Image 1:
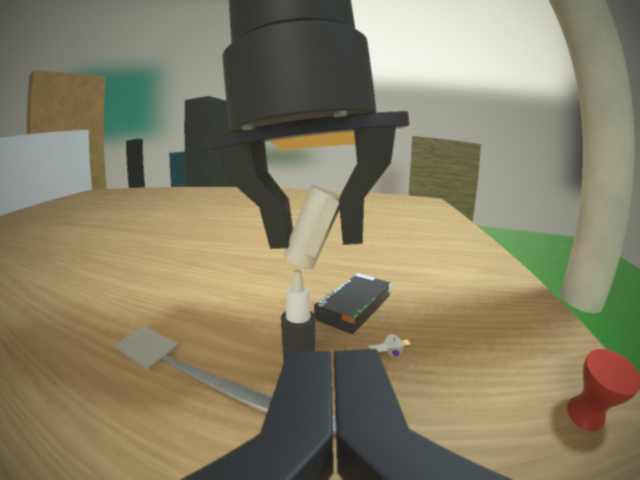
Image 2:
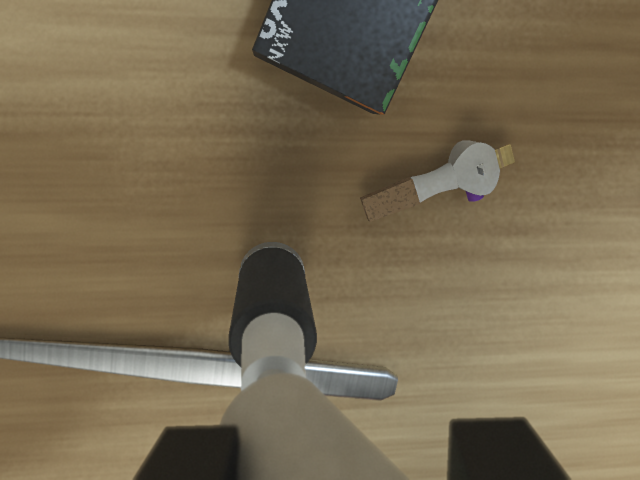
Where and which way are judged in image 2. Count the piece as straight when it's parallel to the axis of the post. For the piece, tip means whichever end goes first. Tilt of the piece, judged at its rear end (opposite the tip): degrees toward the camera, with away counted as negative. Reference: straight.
6°
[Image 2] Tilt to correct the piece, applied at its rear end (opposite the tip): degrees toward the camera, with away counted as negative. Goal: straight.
-6°
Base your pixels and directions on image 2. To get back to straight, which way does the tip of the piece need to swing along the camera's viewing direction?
Toward the camera
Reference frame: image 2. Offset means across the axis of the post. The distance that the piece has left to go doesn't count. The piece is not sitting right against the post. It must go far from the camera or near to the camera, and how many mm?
Far from the camera, by 2.8 mm.
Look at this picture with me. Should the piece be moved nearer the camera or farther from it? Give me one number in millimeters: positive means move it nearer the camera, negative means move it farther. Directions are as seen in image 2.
-2.8 mm
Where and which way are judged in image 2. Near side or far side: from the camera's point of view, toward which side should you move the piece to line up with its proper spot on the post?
Far side
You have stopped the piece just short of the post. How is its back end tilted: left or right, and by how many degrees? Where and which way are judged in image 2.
Right, 21°
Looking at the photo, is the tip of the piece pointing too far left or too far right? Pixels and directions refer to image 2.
It's pointing too far left.
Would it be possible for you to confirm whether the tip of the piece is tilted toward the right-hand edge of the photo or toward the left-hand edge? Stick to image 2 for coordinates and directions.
It is tilted toward the left-hand edge.
